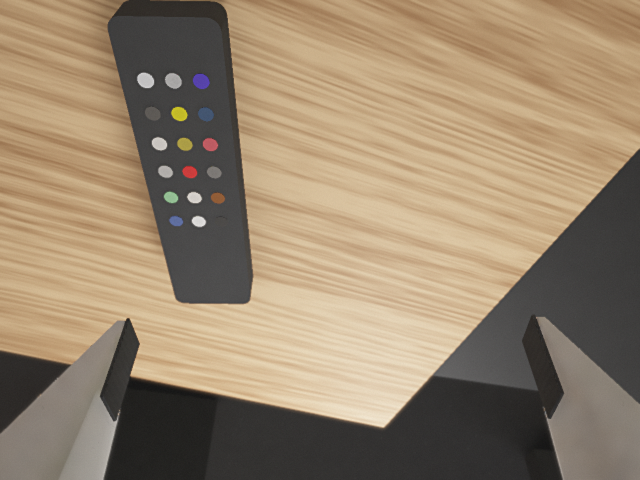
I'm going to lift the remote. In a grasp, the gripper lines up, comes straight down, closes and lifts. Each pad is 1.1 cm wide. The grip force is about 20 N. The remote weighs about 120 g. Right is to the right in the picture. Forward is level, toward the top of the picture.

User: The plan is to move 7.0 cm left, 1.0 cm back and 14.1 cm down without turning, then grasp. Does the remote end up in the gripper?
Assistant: Yes

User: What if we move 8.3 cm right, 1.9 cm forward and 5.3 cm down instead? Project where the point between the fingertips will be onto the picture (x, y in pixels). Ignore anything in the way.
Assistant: [592, 158]

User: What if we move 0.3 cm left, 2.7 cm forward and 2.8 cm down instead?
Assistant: [319, 183]
